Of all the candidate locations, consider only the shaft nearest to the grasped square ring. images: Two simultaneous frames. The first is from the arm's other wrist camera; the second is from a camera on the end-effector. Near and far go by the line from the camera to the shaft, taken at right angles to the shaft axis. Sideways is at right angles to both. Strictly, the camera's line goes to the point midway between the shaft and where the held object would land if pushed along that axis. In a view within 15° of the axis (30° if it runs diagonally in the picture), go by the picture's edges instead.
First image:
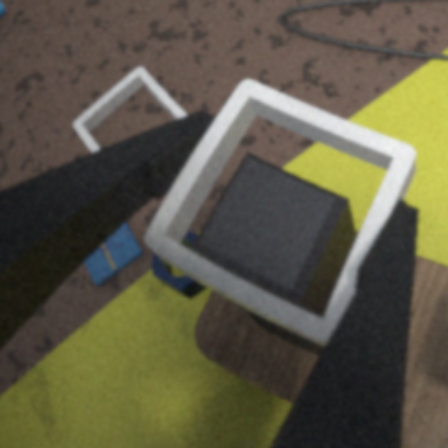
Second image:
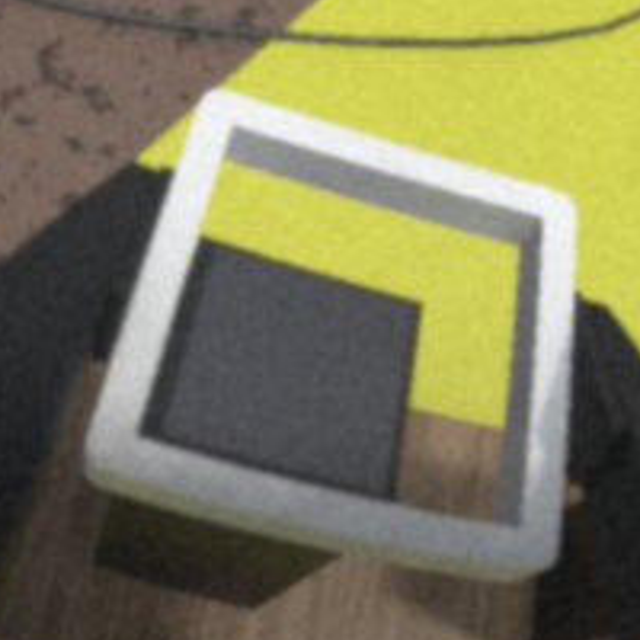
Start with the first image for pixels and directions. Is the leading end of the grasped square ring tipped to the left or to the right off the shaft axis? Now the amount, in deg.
2 degrees right
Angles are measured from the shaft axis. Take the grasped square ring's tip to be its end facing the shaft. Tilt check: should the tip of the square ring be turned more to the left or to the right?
left
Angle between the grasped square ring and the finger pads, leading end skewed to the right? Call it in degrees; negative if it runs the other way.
1
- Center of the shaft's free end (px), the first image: (266, 220)
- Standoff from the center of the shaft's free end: 0.28 cm
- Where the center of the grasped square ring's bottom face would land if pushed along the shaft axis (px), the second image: (337, 357)
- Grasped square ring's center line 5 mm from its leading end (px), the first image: (279, 200)
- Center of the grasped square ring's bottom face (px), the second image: (346, 346)
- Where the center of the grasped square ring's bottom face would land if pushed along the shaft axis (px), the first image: (288, 219)
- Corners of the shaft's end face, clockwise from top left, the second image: (216, 245), (411, 304), (383, 492), (162, 432)
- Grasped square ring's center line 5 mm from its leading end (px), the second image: (361, 324)
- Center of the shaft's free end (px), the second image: (295, 366)
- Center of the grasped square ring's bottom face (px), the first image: (285, 212)
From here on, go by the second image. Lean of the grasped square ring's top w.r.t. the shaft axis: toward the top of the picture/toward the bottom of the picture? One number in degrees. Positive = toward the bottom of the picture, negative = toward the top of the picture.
2
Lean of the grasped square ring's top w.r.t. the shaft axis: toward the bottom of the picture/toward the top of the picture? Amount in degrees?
2 degrees down
